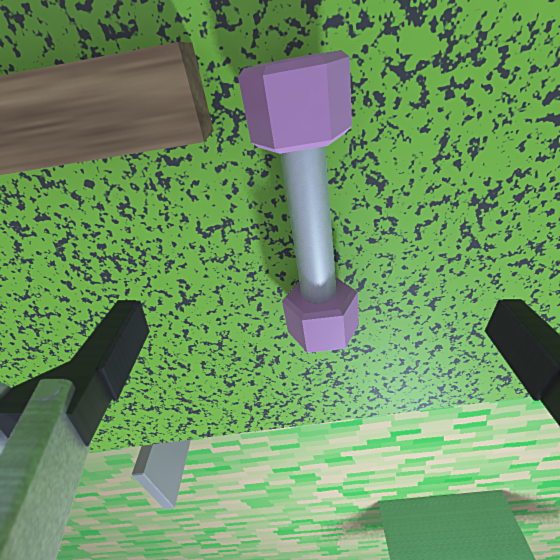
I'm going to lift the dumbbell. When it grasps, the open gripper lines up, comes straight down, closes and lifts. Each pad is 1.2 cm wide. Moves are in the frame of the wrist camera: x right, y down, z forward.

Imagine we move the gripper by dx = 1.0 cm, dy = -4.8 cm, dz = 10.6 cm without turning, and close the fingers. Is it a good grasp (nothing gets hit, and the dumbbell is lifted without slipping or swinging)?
Yes

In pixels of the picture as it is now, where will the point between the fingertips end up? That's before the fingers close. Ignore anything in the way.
(314, 219)

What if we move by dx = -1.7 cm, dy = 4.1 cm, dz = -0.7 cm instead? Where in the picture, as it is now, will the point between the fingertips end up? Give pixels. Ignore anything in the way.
(260, 464)

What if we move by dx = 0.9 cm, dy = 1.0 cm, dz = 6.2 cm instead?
(321, 322)
